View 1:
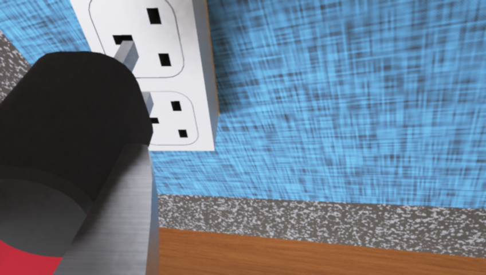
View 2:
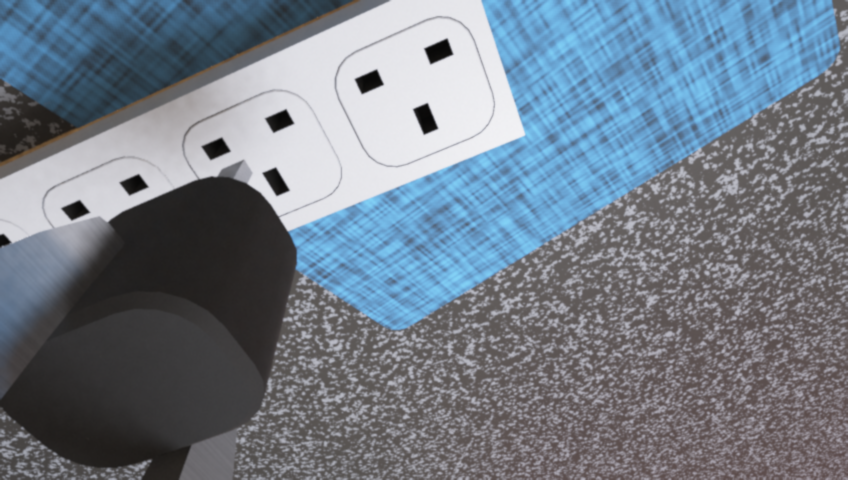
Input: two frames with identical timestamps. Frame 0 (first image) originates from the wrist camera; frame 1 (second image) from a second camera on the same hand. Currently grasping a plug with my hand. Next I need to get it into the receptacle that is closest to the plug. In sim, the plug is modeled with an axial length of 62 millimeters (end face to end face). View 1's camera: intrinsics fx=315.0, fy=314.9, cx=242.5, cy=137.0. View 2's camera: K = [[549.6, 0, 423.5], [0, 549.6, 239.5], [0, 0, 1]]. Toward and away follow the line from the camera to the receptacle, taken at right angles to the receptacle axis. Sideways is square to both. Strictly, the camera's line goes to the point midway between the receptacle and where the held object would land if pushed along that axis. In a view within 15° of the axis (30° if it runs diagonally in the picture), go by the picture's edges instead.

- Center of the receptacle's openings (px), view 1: [139, 39]
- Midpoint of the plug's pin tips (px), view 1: [115, 74]
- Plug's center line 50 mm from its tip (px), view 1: [57, 185]
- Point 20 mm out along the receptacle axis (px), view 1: [127, 64]
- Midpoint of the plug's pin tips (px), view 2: [220, 217]
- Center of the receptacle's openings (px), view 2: [264, 161]
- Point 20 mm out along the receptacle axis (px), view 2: [250, 189]
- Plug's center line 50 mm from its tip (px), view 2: [150, 347]
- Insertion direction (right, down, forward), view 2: [-0.07, -0.51, 0.86]
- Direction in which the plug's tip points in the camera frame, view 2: [-0.07, -0.51, 0.86]
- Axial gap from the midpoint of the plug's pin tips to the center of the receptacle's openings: 34.5 mm
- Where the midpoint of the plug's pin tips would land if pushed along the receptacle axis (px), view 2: [248, 165]
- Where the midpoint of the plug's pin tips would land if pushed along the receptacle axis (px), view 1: [138, 29]
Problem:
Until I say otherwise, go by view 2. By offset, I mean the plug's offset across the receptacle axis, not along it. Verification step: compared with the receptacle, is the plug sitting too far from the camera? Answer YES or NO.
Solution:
YES
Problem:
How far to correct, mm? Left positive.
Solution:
-3.6 mm
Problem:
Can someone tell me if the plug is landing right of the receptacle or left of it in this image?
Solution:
It's landing left of it.
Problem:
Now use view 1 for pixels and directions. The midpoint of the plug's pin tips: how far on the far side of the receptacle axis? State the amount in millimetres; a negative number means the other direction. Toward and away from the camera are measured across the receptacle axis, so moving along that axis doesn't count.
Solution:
-4.5
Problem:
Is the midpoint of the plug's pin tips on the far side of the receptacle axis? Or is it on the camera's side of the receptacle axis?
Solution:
Camera's side
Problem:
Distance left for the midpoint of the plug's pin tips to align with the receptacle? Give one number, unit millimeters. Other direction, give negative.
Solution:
-2.2
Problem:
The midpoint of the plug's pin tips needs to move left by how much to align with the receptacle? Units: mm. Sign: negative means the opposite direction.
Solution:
-2.2
